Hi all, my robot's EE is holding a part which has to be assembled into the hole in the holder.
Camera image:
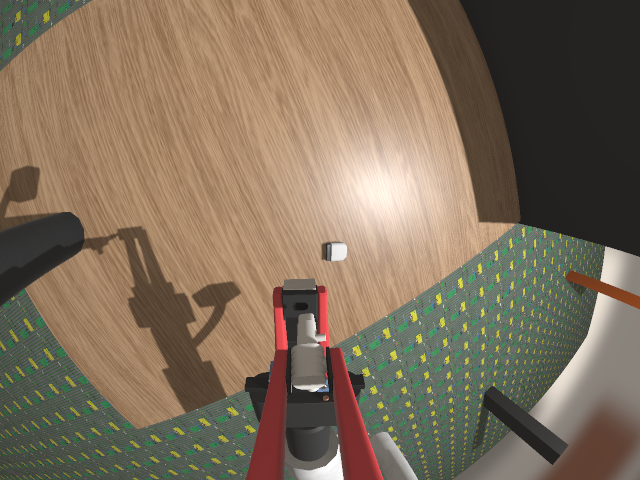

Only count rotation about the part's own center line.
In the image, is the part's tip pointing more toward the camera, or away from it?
Away

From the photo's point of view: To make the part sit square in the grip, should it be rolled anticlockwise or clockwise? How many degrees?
Clockwise, 7°
